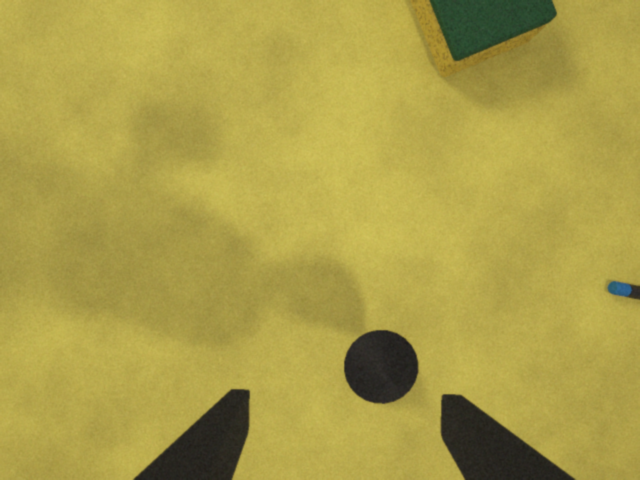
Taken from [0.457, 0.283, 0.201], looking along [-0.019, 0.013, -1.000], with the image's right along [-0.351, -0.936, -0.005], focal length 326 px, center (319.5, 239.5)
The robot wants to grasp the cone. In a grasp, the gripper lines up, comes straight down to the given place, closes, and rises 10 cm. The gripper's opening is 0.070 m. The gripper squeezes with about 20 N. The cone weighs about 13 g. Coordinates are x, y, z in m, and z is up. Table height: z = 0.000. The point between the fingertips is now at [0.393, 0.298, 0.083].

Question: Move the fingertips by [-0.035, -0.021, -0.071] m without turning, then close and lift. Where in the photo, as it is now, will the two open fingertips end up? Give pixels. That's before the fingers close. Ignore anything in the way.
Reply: [331, 385] and [451, 388]

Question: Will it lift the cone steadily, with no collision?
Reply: No.

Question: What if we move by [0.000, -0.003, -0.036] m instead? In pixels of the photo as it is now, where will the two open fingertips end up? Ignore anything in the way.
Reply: [271, 366] and [418, 370]

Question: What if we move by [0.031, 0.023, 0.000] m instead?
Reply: [161, 353] and [352, 357]
